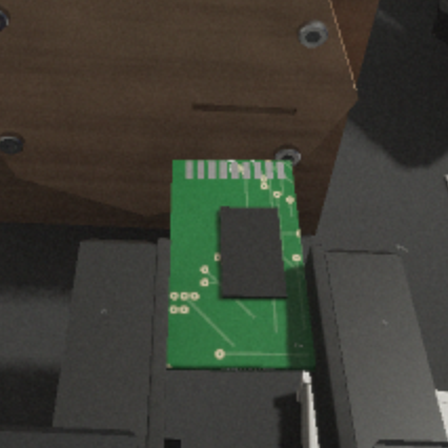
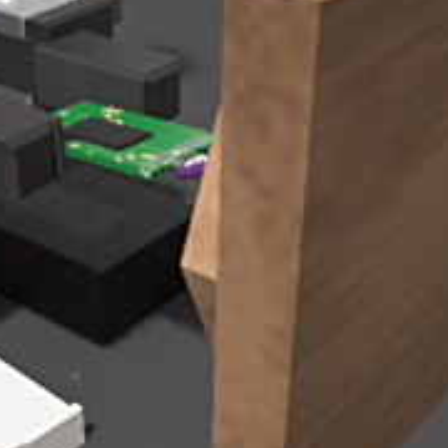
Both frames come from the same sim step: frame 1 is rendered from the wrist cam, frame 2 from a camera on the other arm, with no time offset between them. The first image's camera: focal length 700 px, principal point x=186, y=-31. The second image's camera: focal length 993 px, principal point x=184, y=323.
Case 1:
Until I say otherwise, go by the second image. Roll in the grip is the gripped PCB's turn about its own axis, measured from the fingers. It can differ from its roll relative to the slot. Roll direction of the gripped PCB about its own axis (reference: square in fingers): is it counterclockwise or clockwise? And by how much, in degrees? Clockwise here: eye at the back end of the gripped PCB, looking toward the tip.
4° counterclockwise
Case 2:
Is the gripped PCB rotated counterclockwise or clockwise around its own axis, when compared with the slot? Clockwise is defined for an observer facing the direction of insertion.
counterclockwise
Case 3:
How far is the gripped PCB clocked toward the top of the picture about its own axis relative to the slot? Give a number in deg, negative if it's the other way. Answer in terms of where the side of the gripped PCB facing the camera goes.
4
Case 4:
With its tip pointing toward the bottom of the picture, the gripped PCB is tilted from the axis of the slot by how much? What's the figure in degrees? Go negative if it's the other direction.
-3
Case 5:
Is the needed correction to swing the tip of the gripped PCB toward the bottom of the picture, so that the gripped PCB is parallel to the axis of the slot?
yes
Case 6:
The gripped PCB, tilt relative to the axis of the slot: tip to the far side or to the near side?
near side
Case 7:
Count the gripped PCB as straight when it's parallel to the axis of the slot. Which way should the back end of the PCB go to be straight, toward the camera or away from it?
Toward the camera, by 2°.
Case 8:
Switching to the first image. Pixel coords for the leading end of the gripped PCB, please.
x=231, y=162
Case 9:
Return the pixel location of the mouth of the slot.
x=244, y=109
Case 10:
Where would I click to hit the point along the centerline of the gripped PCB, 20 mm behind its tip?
x=236, y=270
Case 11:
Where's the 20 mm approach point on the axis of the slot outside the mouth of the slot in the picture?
x=250, y=191
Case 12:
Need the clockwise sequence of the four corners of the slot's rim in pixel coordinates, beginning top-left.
x=192, y=103, x=296, y=108, x=295, y=115, x=192, y=110
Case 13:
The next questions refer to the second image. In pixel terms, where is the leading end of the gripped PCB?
x=189, y=157
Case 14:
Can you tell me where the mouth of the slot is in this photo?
x=264, y=230
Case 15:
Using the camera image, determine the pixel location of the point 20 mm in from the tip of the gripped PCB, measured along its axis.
x=103, y=133
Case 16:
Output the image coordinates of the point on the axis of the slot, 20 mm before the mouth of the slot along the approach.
x=169, y=195
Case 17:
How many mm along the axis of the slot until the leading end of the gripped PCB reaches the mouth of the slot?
18.7 mm
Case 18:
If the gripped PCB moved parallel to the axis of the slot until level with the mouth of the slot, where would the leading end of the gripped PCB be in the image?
x=280, y=188
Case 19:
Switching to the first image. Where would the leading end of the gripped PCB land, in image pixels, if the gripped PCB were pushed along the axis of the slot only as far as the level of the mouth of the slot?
x=227, y=87
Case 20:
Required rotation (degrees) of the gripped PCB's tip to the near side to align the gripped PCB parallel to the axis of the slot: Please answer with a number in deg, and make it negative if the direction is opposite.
-4
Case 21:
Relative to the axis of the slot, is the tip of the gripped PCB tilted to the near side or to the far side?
near side
